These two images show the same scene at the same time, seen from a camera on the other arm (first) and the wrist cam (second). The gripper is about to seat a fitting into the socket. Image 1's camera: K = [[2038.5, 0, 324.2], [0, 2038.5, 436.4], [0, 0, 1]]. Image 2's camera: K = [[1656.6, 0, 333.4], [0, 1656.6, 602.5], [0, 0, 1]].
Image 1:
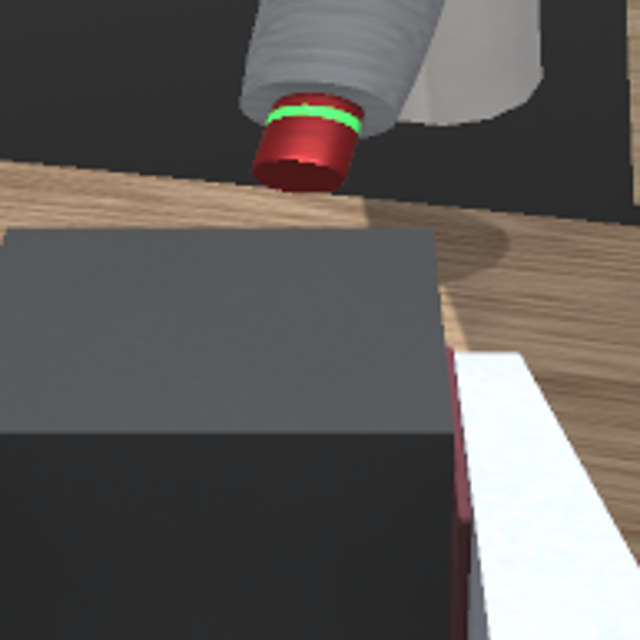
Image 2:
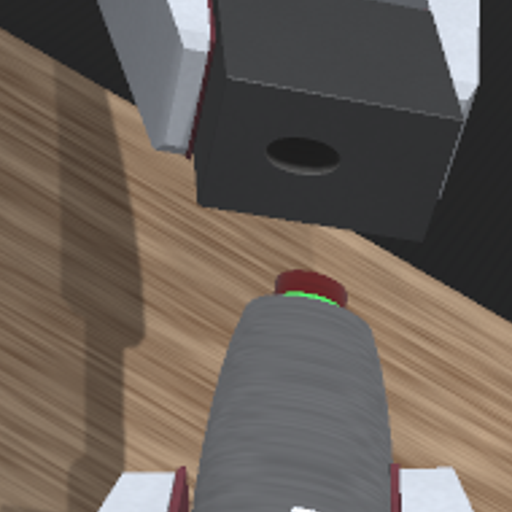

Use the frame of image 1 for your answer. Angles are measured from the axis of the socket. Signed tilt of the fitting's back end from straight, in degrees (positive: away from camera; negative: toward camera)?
-11°
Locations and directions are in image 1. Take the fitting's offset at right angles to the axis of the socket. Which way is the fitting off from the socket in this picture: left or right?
right
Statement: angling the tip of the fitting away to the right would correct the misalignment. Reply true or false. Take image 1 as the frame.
true
